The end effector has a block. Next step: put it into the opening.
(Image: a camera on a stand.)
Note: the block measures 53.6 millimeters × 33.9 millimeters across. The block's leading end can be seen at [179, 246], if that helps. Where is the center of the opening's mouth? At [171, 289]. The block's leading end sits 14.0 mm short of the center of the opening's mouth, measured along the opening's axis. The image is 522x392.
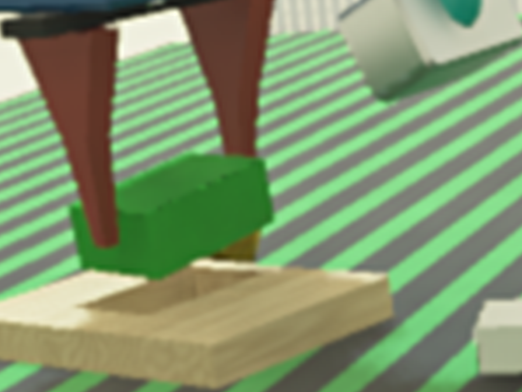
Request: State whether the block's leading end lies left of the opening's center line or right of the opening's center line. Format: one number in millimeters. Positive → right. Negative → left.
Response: 4.4
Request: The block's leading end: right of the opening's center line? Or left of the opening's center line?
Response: right
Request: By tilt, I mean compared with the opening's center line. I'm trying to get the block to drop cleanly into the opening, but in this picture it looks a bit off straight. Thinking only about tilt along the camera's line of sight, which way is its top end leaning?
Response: Toward the camera
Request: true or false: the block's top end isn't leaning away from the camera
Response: true
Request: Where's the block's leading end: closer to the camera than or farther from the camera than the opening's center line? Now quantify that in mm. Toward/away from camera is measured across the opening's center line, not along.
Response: Unclear from this view: probably between 13.0 mm closer and 8.0 mm farther. I'd look again from closer, or from another side.
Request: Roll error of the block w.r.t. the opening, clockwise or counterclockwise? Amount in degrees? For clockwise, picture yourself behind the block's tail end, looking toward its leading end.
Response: 0°
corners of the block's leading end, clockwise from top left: [83, 270], [198, 215], [274, 222], [158, 281]
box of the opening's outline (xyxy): [71, 265, 269, 315]
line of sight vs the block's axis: 73°
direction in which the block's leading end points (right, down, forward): [0.16, 0.91, 0.37]
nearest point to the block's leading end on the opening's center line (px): [165, 245]
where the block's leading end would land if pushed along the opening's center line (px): [185, 290]
